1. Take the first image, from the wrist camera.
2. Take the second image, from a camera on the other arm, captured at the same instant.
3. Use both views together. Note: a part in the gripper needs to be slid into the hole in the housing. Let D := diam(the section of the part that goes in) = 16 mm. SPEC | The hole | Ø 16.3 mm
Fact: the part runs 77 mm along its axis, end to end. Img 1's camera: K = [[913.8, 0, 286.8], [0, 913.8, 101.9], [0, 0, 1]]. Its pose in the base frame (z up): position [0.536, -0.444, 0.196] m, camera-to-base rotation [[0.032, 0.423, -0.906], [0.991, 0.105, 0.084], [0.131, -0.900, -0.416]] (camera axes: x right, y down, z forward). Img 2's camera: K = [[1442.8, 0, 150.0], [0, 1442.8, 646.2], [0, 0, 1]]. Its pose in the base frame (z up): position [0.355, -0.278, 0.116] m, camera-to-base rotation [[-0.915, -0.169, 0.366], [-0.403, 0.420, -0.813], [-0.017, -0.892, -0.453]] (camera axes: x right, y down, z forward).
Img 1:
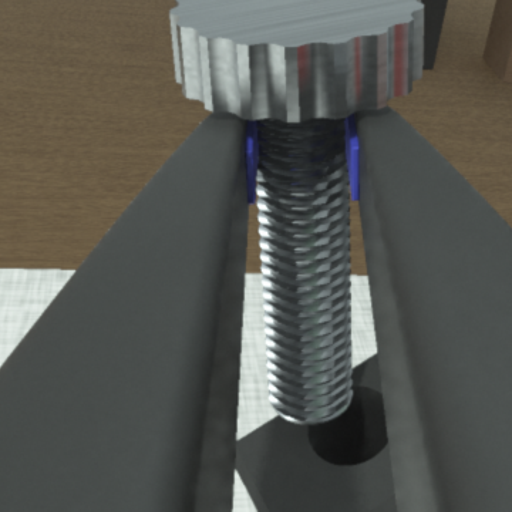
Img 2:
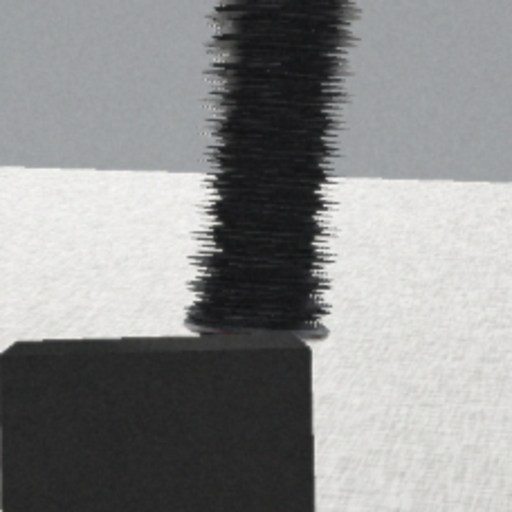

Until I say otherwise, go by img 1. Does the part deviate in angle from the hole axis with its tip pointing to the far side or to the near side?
near side

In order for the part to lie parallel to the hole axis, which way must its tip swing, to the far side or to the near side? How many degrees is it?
far side, 8 deg

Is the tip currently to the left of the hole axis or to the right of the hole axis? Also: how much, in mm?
left, 4.7 mm

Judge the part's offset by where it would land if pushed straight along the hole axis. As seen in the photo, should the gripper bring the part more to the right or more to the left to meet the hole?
It should bring it more to the right.

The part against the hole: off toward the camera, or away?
away

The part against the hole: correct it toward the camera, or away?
toward the camera

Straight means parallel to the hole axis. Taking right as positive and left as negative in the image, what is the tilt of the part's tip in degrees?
-17°

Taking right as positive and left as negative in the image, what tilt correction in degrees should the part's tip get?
17°
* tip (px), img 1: (310, 396)
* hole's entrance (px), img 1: (350, 424)
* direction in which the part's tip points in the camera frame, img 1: [0.04, 0.91, 0.41]
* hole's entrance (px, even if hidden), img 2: (183, 357)
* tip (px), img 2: (255, 333)
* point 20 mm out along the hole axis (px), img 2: (178, 161)
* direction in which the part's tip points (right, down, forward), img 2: [-0.07, 0.95, 0.32]
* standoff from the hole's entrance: 2.9 mm
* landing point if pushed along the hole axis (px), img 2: (256, 361)
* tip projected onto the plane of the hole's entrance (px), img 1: (314, 405)

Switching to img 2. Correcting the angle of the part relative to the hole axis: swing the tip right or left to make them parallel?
right

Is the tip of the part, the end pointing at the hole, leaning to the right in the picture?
No
